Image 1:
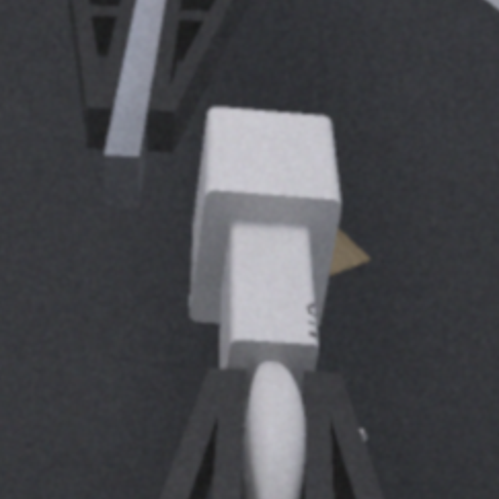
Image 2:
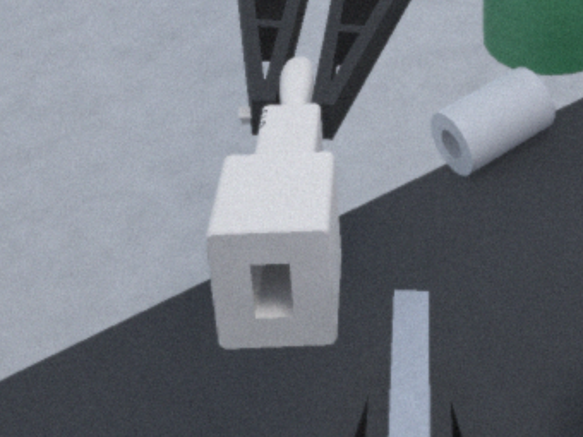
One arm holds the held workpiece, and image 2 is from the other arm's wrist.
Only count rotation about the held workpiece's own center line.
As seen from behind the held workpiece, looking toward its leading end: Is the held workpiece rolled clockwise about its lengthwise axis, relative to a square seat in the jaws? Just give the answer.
Yes

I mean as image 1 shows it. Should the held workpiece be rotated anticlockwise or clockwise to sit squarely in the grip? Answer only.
Anticlockwise
